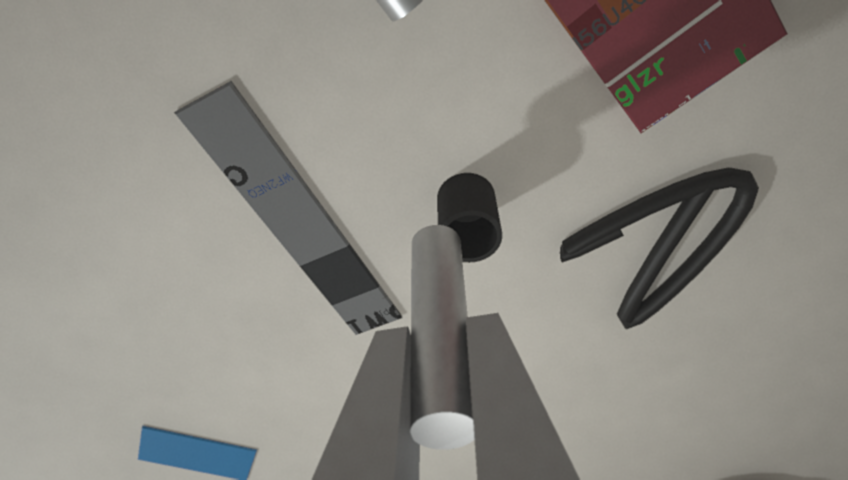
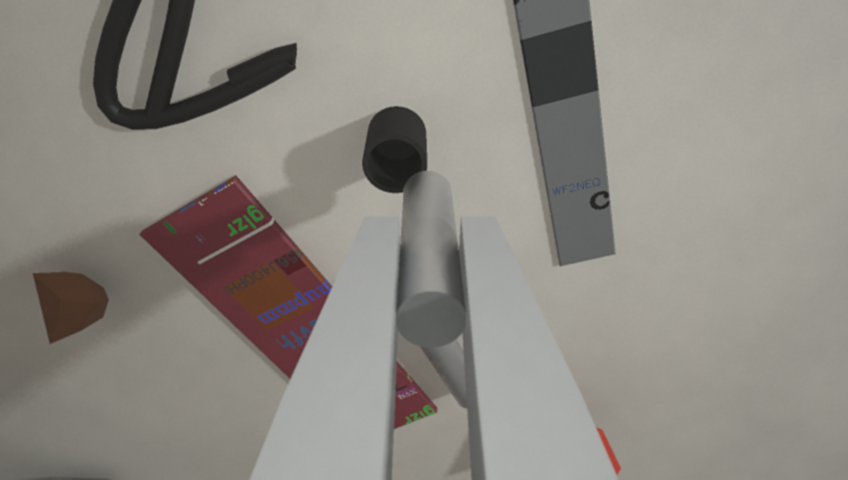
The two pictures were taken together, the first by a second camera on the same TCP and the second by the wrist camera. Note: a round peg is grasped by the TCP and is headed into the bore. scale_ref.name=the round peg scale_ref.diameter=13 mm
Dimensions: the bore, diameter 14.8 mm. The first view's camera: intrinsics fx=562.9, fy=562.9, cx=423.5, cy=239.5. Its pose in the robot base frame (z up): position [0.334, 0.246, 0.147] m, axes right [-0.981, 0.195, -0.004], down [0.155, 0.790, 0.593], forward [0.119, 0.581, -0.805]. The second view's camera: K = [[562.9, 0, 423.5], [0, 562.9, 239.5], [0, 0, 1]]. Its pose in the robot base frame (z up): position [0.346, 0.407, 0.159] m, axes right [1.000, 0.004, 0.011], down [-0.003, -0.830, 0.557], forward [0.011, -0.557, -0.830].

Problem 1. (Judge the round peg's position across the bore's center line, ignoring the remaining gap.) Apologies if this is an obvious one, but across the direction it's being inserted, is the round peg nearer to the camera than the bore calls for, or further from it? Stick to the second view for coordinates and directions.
further
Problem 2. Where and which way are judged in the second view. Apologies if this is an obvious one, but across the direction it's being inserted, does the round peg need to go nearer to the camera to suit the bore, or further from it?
nearer
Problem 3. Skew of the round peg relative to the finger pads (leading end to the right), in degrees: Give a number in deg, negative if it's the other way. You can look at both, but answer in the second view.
0
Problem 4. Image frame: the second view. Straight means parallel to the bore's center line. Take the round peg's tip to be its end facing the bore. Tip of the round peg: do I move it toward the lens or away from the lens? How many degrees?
Toward the lens, 4°
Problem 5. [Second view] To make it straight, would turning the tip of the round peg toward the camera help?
Yes
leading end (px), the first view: [436, 244]
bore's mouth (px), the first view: [470, 237]
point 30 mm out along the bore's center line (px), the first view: [478, 313]
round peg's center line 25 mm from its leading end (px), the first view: [439, 315]
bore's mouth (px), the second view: [394, 164]
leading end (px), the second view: [427, 193]
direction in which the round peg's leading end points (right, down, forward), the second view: [-0.01, -0.50, 0.87]
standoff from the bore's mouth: 7.2 mm
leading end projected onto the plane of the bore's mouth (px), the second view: [427, 180]
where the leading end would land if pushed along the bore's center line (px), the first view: [435, 228]
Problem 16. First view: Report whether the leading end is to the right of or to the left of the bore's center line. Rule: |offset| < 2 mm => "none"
left
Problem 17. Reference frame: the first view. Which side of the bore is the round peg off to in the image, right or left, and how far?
Left, 9.3 mm
